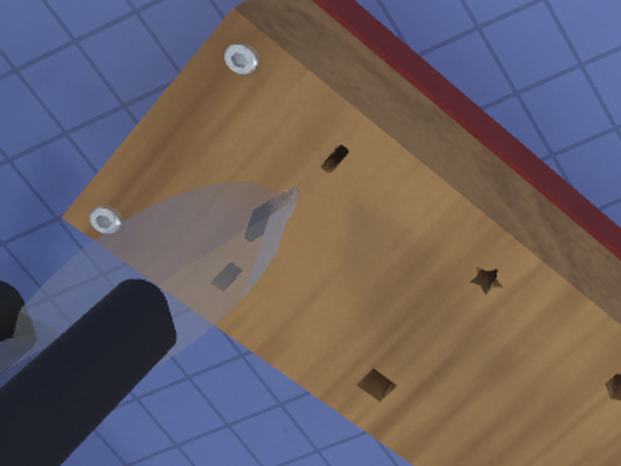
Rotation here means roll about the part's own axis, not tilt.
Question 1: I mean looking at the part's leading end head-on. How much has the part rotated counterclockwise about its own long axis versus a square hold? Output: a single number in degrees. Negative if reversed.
26

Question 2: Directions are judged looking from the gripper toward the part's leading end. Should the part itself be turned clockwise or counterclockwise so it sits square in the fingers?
Counterclockwise
